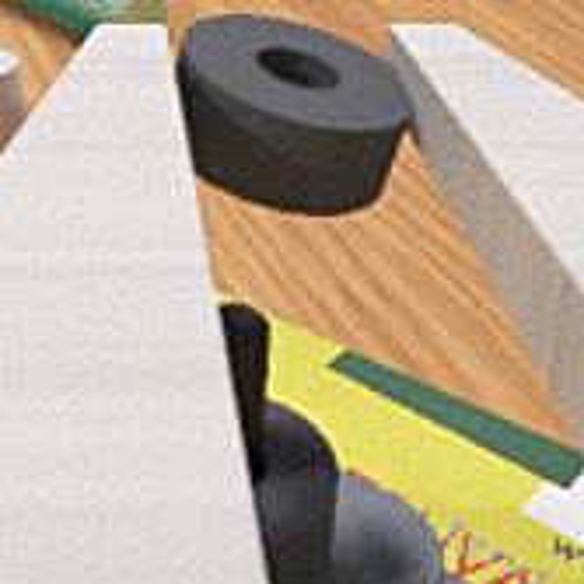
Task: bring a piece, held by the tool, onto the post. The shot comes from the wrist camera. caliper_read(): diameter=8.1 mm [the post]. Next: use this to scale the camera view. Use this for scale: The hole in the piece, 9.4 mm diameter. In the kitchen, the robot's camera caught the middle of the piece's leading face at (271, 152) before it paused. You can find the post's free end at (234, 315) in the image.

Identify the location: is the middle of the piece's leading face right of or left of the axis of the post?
Right

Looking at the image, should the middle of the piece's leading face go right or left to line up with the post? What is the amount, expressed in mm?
3 mm left

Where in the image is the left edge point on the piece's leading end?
(159, 122)

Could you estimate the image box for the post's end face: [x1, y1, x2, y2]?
[210, 301, 258, 330]

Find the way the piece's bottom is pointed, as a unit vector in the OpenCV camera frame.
[-0.22, 0.88, 0.42]

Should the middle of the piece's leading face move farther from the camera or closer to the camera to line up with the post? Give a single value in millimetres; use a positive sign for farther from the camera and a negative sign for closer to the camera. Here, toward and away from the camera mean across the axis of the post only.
-10

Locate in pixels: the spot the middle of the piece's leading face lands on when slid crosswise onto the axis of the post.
(241, 198)

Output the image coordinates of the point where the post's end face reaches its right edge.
(258, 317)

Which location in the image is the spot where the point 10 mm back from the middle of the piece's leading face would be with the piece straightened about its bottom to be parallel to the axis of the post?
(276, 70)

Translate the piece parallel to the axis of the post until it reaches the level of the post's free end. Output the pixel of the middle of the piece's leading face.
(263, 264)

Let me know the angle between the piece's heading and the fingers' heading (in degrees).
83

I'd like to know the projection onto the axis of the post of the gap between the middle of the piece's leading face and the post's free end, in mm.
15

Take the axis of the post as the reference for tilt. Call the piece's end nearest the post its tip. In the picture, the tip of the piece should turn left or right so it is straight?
right
